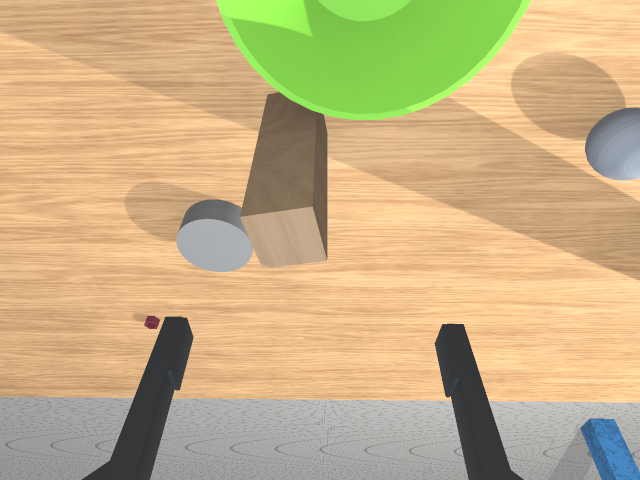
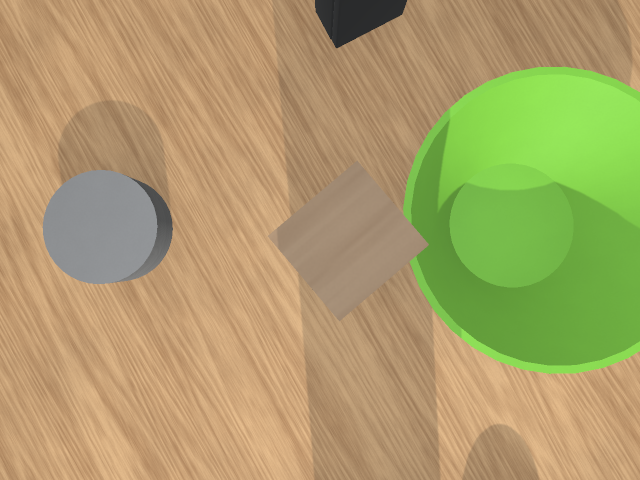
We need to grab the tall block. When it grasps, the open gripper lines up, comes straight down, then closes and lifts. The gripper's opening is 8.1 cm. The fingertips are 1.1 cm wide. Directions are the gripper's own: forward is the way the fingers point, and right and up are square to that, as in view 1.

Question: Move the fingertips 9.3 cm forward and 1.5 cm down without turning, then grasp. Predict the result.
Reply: It's held firmly, and lifts cleanly.
